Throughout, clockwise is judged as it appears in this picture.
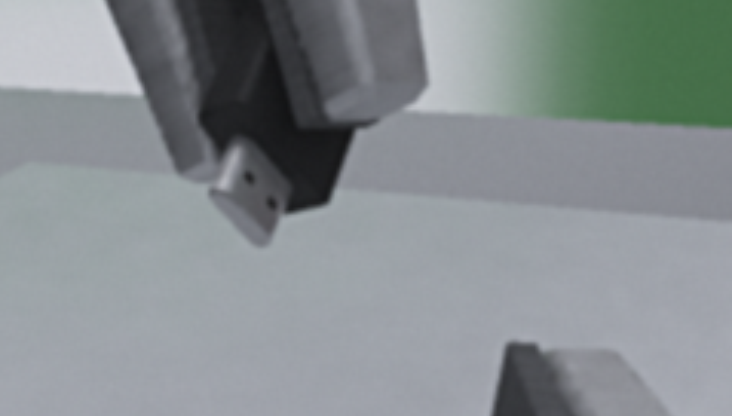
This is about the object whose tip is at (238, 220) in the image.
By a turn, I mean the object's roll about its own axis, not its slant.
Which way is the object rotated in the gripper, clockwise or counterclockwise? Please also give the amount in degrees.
Clockwise, 8 degrees
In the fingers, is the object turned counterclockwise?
No
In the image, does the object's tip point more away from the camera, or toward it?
Toward
